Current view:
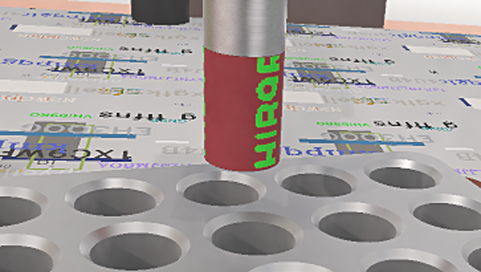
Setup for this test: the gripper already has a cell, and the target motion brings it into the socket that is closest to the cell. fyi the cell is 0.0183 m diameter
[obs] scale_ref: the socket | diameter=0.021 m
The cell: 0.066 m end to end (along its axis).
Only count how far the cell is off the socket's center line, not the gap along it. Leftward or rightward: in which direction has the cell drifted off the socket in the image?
Leftward
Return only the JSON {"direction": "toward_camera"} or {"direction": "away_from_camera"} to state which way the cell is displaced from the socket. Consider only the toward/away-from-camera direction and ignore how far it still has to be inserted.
{"direction": "away_from_camera"}
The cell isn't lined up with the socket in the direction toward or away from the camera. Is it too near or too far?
Too far
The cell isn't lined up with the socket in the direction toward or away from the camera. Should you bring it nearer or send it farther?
Nearer
